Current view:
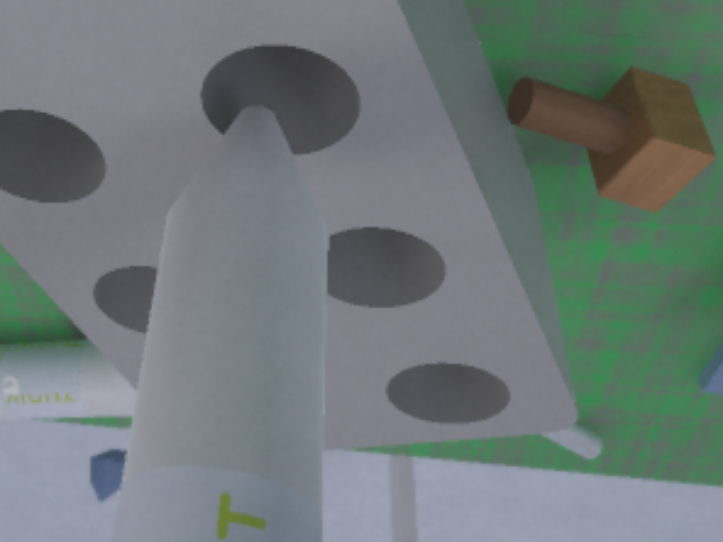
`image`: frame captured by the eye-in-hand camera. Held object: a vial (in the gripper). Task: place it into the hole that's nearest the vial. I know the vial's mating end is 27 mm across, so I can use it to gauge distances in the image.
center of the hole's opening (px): (279, 103)
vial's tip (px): (257, 117)
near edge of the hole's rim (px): (285, 45)
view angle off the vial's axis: 51°
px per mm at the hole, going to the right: 5.5
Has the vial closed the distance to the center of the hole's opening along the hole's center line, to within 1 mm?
yes
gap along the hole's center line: 0.3 mm
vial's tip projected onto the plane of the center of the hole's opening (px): (257, 116)
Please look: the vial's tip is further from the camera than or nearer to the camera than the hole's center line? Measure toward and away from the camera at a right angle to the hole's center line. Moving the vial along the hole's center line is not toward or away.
further
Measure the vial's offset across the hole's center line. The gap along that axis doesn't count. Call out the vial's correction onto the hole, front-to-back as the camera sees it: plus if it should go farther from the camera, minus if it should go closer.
-4.1 mm
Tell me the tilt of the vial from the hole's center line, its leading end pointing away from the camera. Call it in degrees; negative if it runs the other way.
-3
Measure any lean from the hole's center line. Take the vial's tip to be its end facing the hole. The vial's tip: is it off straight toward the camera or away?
Toward, by 3°.
